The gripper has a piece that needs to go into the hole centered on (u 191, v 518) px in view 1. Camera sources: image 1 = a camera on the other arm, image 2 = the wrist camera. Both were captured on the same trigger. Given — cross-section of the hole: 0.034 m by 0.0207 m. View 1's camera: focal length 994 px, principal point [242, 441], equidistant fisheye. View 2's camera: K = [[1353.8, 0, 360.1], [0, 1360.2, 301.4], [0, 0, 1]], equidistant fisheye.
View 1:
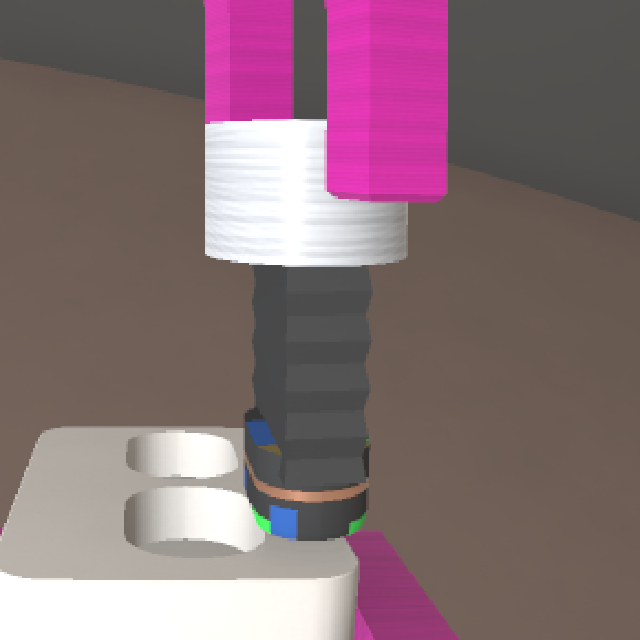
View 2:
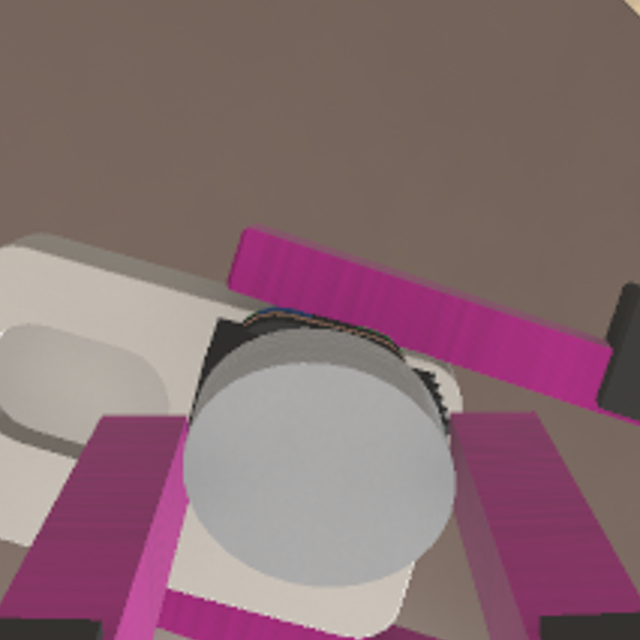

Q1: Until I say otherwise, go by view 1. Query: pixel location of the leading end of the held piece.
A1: [302, 506]
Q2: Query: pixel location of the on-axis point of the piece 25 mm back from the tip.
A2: [304, 346]
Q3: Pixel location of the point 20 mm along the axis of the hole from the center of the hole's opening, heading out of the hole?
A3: [194, 389]
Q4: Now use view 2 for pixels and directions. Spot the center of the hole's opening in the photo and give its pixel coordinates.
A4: [291, 459]
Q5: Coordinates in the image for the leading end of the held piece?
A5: [318, 365]
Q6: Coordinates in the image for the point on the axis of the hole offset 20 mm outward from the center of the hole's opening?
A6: [285, 493]
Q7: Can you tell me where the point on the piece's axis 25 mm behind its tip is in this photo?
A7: [318, 406]
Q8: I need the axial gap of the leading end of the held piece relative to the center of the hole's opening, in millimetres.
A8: 2.0
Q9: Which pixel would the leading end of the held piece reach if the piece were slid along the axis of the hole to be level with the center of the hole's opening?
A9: [318, 362]
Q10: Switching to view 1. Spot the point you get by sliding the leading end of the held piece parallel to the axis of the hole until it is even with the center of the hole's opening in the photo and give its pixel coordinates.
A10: [301, 518]
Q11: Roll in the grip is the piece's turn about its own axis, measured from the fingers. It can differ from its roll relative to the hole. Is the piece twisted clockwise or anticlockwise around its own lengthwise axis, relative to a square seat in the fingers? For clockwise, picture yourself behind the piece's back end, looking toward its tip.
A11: clockwise
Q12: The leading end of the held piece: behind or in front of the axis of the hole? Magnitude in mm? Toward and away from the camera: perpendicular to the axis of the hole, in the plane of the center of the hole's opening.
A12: 2.0 mm behind
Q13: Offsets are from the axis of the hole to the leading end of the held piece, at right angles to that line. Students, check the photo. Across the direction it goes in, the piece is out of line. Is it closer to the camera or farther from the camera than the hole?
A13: Farther
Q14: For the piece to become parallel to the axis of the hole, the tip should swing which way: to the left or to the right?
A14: left
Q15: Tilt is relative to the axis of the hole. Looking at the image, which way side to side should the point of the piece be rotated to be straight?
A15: Left
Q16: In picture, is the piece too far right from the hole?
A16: Yes
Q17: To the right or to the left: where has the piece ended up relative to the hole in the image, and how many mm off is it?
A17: To the right, 16.9 mm
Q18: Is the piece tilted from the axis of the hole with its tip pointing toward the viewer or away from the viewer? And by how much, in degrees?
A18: 2.5 degrees away
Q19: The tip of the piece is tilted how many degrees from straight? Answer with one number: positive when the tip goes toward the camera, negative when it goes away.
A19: -2.5°
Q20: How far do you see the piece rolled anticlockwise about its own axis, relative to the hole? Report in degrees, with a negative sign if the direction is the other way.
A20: 0.8
